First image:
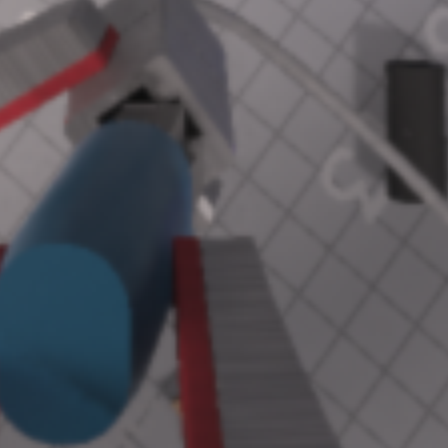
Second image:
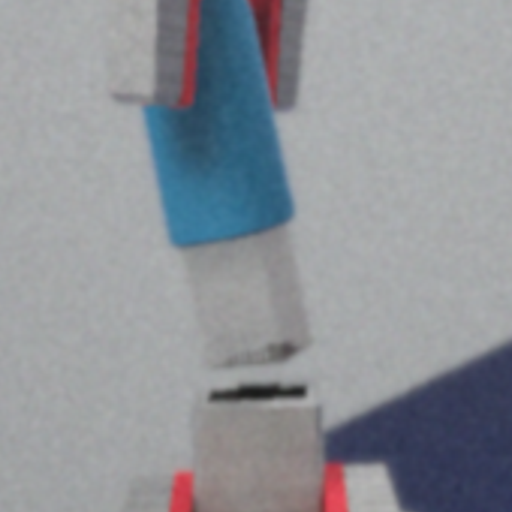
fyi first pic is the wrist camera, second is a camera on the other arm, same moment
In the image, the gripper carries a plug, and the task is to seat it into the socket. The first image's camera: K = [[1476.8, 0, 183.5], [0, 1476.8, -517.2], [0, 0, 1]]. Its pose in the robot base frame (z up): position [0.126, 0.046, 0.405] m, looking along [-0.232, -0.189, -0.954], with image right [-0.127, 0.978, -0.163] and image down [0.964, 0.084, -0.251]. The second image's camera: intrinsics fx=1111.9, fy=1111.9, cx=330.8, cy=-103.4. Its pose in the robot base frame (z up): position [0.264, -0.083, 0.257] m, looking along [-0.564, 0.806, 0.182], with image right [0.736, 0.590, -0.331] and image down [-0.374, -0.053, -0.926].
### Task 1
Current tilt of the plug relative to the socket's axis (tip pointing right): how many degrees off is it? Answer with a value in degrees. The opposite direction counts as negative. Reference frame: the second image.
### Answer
12
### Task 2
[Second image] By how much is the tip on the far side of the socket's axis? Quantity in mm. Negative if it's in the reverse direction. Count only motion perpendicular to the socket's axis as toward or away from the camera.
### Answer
0.6
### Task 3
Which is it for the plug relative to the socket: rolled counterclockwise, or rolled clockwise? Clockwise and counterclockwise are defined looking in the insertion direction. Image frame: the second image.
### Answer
Clockwise
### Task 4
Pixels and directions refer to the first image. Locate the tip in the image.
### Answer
(155, 159)
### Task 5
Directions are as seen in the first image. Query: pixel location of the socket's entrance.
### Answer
(149, 143)
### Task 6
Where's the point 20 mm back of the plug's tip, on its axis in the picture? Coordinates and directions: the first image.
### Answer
(122, 223)
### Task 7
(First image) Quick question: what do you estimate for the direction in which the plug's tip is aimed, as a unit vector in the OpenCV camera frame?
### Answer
[0.14, 0.14, 0.98]
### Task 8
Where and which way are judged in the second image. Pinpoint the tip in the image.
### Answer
(260, 356)
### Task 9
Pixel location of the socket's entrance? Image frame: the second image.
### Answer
(258, 394)
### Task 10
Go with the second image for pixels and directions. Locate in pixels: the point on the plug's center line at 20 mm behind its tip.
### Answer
(225, 192)
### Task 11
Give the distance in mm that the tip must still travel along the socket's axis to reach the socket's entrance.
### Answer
4.1 mm
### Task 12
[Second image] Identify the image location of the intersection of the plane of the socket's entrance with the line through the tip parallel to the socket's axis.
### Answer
(260, 393)
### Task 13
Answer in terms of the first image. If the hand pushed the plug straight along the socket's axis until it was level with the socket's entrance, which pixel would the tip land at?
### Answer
(155, 143)
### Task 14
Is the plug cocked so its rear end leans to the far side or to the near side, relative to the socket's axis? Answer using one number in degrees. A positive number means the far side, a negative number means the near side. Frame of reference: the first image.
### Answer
-8
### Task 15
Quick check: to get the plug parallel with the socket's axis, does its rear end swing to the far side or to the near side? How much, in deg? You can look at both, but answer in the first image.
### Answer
Far side, 8 degrees
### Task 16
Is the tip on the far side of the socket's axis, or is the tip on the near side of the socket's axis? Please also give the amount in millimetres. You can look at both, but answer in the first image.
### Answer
Near side, 0.1 mm
